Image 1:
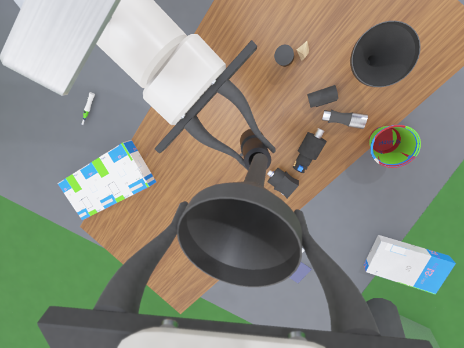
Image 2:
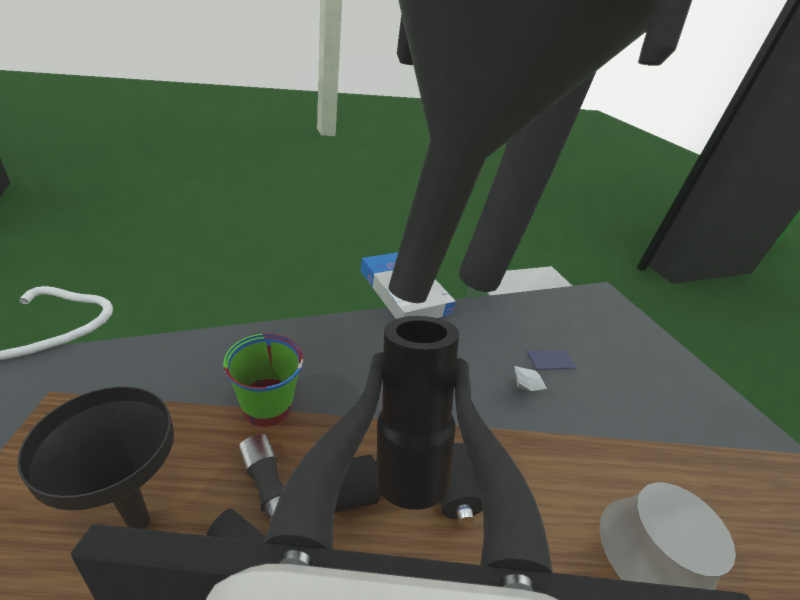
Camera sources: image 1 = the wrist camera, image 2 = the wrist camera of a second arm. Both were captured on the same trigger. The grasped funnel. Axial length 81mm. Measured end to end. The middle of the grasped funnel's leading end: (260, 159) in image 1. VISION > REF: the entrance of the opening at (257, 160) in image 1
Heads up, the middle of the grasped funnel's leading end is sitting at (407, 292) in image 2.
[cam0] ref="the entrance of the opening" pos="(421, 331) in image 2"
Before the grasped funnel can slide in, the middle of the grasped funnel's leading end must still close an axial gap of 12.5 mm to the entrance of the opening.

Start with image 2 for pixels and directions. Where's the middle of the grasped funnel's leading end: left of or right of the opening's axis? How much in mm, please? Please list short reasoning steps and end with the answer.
Tip at (407, 292), opening at (421, 331)
Gap along the axis ≈ 12.5 mm
Pushed straight in, it lands at (405, 335)
Its miss has a component of 15.5 px left
Scale that way ≈ 3.65 px/mm
Offset = 15.5 / 3.65 = 4.2 mm
Answer: Left, 4.2 mm
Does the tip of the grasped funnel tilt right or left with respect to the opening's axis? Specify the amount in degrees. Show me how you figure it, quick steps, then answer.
Tip at (407, 292)
50 mm back along its center line: (479, 87)
If it were straight, that would be at (416, 77)
The difference has a component of 63.1 px right
At about 4.71 px/mm, that's 63.1 / 4.71 = 13.4 mm
Its rear end leans asin(13.4 / 50) = 16° that way, so its tip points left
Answer: Left, 16 deg
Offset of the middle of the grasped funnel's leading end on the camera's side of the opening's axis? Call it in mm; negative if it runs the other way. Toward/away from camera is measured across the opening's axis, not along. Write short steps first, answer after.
Image 2: tip at (407, 292), opening at (421, 331)
Image 1: tip at (260, 159), opening at (257, 160)
Let g be the gap along the axis, d the offset away from image 2's camera, and s the offset to the right in image 2
s ≈ -4.2 mm
In image 2 it looks 9.7 mm out along the axis: 0.9 g + 0.44 d + 0.01 s = 9.7
In image 1 it looks -0.1 mm out along the axis: 0.37 g + 0.8 d + 0.47 s = -0.1
Solving: g = 12.5 mm, d = -3.4 mm
Answer: 3.4
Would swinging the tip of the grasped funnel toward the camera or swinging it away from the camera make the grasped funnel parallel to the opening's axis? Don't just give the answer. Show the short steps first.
If it were straight, the grasped funnel would be seen about 69° from end-on
It's seen about 66° from end-on
Its rear end leans 69 - 66 = 3° toward the camera, so its tip points away from the camera
Answer: Toward
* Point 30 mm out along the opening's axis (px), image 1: (262, 176)
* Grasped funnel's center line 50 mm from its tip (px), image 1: (248, 203)
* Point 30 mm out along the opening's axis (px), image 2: (427, 223)
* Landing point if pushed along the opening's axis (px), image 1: (258, 154)
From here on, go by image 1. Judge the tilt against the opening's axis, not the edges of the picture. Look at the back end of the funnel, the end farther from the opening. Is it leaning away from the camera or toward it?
Away
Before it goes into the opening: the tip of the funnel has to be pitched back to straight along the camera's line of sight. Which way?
Away from the lens
